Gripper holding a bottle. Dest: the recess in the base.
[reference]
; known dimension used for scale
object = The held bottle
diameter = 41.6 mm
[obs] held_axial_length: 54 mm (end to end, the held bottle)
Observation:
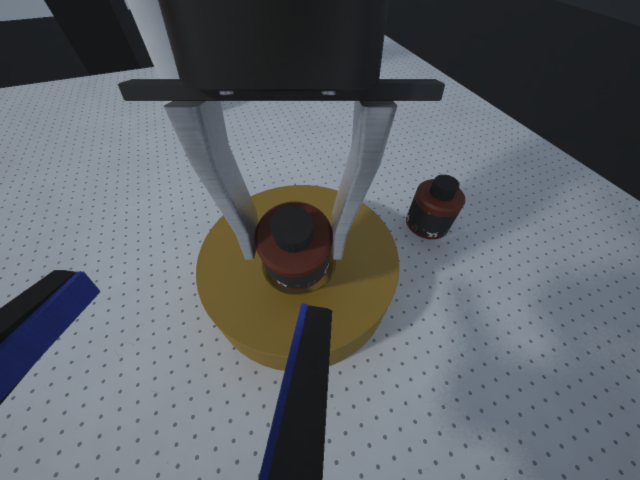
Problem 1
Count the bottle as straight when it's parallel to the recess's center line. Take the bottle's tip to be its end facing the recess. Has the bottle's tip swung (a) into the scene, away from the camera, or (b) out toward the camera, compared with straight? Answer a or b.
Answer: a
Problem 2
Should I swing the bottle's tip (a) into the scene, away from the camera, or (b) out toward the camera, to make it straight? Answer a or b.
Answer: b
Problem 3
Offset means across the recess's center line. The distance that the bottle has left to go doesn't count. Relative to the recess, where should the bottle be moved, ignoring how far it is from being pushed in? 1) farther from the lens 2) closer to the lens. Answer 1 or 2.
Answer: 1
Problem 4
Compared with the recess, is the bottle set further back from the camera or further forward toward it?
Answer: Further forward
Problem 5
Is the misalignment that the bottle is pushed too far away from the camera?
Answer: No
